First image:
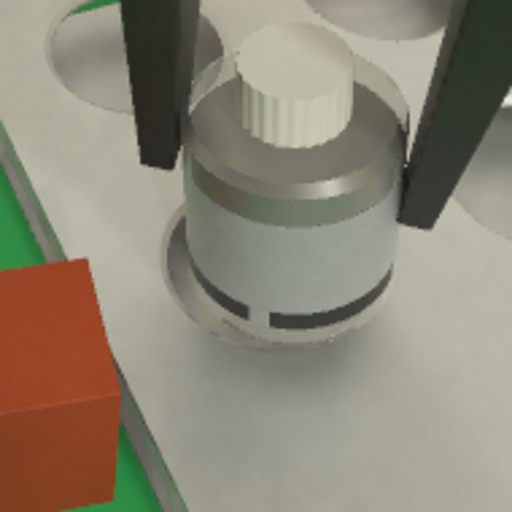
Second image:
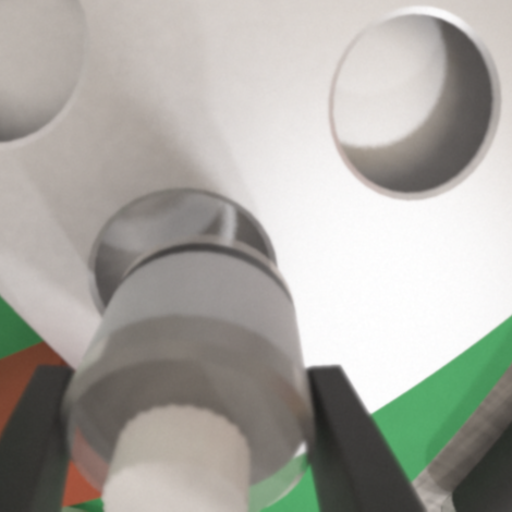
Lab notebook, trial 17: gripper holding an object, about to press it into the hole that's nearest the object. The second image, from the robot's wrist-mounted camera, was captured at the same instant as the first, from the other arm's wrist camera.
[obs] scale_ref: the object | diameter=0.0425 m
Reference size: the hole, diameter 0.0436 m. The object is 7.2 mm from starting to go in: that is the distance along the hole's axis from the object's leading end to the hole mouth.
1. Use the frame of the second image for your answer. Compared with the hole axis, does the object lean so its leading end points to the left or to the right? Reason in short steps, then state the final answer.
Leading end at [204, 315]
50 mm back along its center line: [180, 470]
If it were straight, that would be at [217, 476]
The difference has a component of 36.6 px to the left
At about 6.43 px/mm, that's 36.6 / 6.43 = 5.7 mm
Its back end leans asin(5.7 / 50) = 7° that way, so its leading end points to the right
=> right

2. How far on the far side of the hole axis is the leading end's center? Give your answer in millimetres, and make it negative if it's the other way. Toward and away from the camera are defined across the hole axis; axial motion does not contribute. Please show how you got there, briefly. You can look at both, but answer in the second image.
The second image: leading end at [204, 315], hole at [182, 279]
The first image: leading end at [290, 266], hole at [267, 259]
Let g be the gap along the axis, d the offset away from the second image's camera, and s the offset to the right in the second image
s ≈ 4.8 mm
In the second image it looks 8.5 mm out along the axis: 0.46 g + 0.89 d - 0.04 s = 8.5
In the first image it looks -0.4 mm out along the axis: 0.61 g - 0.79 d + 0.02 s = -0.4
Solving: g = 7.1 mm, d = 6.1 mm
=> 6.1

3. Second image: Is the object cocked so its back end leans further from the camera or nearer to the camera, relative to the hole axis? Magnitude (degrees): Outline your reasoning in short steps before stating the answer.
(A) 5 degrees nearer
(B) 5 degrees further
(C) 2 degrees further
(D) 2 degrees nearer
If it were straight, the object would be seen about 32° from end-on
It's seen about 30° from end-on
Its back end leans 32 - 30 = 2° nearer to the camera, so its leading end points further from the camera
=> D

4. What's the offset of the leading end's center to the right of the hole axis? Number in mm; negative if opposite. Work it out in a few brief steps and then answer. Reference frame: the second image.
Leading end at [204, 315], hole at [182, 279]
Gap along the axis ≈ 7.2 mm
Pushed straight in, it lands at [203, 300]
Its miss has a component of 19.5 px to the right
Scale that way ≈ 4.08 px/mm
Offset = 19.5 / 4.08 = 4.8 mm
=> 4.8
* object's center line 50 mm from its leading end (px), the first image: [294, 92]
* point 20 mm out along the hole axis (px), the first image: [278, 201]
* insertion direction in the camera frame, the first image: [-0.02, 0.71, 0.70]
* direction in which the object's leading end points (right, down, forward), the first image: [0.08, 0.75, 0.66]
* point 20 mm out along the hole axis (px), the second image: [183, 323]
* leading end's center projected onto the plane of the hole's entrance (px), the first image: [286, 286]
